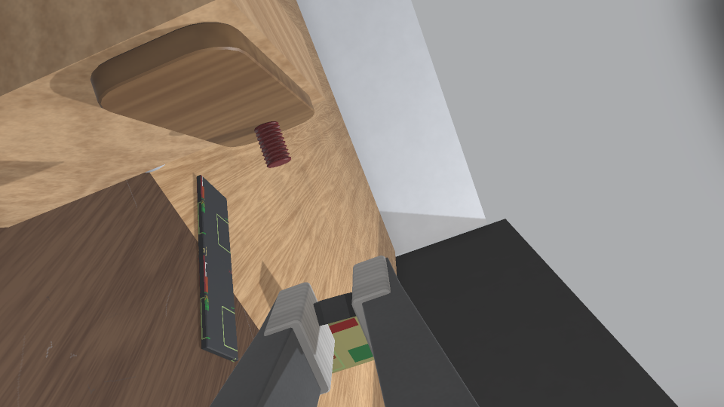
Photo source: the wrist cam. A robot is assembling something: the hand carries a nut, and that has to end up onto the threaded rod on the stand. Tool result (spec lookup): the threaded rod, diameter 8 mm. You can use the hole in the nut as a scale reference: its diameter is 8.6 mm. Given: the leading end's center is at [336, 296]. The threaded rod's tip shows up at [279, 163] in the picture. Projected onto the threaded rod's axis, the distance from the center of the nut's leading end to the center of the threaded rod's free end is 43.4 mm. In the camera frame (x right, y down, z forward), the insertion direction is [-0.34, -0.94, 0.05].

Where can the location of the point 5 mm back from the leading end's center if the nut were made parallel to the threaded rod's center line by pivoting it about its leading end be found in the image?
[341, 312]
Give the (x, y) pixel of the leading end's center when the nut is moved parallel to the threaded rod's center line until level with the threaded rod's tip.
[288, 160]
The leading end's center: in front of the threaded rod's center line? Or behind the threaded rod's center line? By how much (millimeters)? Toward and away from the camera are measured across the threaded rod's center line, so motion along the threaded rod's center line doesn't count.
1 mm in front
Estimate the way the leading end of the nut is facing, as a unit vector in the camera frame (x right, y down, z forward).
[-0.26, -0.94, 0.21]
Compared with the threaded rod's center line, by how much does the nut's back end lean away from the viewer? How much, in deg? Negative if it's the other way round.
-8
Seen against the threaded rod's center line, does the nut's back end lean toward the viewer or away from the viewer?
toward
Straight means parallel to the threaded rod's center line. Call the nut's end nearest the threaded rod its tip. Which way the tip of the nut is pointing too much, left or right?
It points too much to the right.
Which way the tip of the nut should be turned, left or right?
It should be turned to the left.
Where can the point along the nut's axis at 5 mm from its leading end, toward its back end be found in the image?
[340, 313]
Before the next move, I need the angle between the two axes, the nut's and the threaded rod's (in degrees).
10
